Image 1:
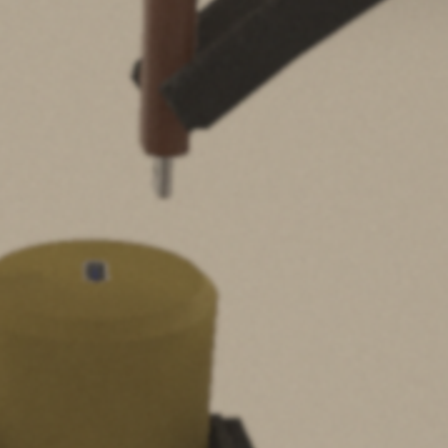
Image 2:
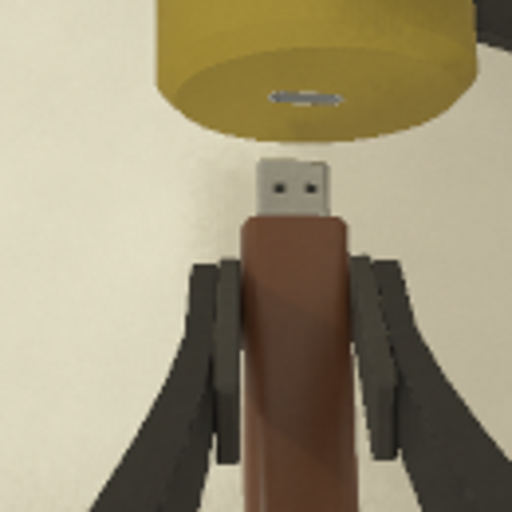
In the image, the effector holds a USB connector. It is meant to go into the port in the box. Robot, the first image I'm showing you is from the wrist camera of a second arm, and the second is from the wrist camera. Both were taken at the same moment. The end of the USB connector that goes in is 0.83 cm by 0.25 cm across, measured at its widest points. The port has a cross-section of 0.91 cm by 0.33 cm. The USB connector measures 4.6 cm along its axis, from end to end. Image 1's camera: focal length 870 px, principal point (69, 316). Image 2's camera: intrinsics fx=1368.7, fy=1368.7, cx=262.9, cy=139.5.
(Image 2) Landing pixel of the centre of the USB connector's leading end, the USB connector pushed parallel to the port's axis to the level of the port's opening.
(289, 65)

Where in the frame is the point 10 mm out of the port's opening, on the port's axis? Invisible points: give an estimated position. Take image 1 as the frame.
(96, 211)

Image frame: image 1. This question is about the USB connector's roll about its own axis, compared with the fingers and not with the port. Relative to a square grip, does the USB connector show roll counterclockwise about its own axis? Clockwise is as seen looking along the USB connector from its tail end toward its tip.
No

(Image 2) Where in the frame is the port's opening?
(305, 98)

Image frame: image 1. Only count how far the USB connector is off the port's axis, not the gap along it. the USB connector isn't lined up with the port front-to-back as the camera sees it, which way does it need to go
forward, toward the camera

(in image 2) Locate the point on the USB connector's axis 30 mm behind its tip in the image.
(299, 432)

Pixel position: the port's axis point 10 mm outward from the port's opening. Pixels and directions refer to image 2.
(308, 175)

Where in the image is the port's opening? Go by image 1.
(95, 271)

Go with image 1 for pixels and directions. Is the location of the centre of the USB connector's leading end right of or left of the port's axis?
Right

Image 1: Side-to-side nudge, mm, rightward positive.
-10.3 mm

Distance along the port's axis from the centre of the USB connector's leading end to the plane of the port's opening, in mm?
11.9 mm

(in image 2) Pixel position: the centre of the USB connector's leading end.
(292, 163)

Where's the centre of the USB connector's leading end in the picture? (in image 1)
(161, 192)

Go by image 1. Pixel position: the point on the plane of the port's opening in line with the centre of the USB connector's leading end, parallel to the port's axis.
(158, 261)

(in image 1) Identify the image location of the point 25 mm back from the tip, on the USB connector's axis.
(168, 29)

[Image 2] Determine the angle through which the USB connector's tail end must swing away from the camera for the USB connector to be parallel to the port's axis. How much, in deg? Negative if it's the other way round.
0.1

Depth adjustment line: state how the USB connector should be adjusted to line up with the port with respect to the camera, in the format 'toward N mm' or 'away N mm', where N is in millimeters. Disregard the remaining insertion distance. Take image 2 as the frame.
away 11.4 mm

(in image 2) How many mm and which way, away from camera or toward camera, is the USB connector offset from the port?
11.4 mm toward the camera.
